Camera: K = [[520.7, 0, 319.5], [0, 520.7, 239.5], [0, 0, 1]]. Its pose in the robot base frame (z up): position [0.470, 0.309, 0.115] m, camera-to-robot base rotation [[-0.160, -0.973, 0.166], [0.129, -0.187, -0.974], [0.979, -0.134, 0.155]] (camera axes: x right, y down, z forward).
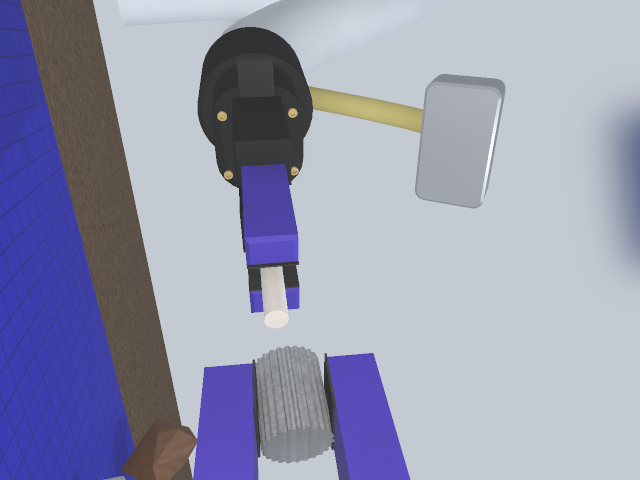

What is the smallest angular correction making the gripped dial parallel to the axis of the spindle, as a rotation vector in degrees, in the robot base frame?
[-1, -2, -7]
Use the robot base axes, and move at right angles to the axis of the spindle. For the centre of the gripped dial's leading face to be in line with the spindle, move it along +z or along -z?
-z
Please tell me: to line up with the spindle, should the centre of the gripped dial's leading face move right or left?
left
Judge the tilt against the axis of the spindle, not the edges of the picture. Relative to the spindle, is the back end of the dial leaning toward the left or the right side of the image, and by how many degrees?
Toward the right side, 2 degrees
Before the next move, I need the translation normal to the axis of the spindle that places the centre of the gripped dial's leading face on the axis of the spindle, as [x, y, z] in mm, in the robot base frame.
[-5.8, -6.2, -1.3]
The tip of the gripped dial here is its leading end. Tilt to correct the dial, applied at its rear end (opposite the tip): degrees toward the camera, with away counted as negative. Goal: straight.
7°
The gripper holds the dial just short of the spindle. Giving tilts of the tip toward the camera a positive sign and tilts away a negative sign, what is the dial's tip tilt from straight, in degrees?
+7°
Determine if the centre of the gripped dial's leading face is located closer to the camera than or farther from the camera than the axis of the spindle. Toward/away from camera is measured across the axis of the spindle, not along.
closer
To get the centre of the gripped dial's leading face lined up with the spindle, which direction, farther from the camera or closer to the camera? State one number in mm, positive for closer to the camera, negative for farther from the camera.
-8.5
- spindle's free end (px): [276, 319]
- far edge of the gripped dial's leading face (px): [287, 381]
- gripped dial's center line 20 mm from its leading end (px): [296, 432]
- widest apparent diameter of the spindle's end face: 25 px
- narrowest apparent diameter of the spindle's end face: 18 px
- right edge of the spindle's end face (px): [288, 318]
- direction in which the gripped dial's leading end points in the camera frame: [-0.17, -0.67, 0.72]
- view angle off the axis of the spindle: 44°
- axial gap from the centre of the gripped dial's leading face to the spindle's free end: 27.1 mm
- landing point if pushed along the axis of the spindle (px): [278, 299]
